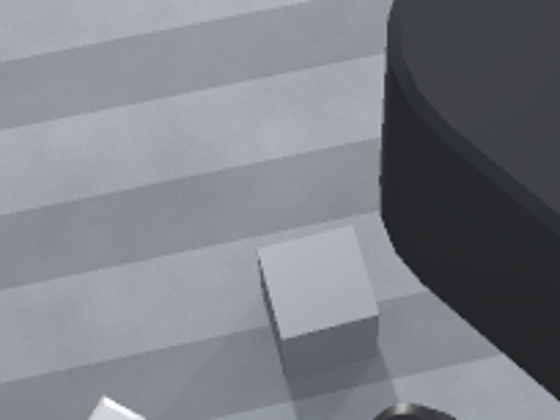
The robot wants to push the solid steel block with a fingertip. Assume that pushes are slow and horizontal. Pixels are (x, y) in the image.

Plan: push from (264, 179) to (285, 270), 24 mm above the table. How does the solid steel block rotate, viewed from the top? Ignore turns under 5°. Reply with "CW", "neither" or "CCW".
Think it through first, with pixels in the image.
In the image, it goes mostly down.
The center of mass is at (318, 304). Projected to the push's height, it's at (318, 296).
The push's line passes left of the center of mass.
Pushing down, left of the center of mass, turns it counterclockwise.
Answer: CCW
